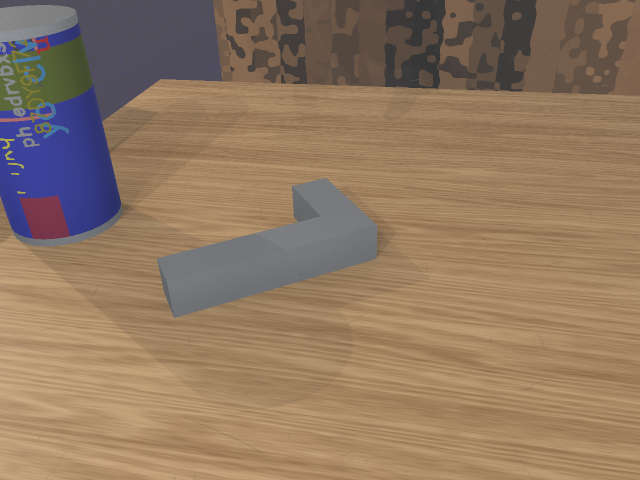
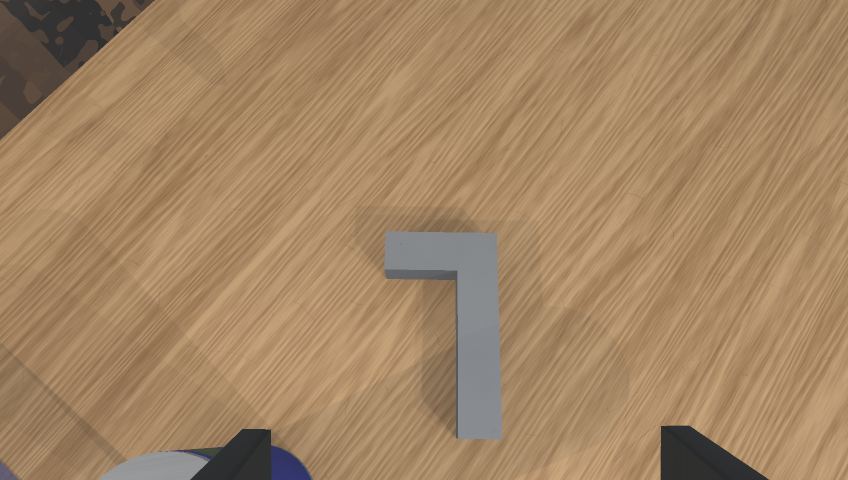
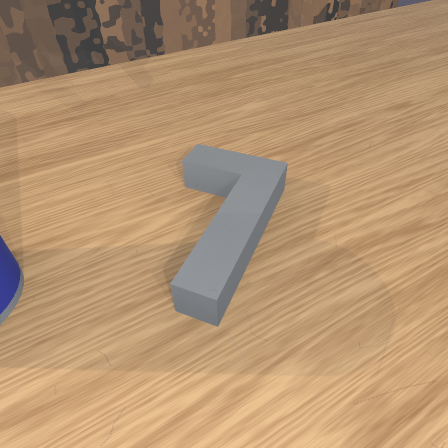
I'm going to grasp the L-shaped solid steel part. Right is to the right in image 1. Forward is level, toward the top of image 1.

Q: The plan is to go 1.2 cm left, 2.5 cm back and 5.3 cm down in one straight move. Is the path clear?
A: Yes
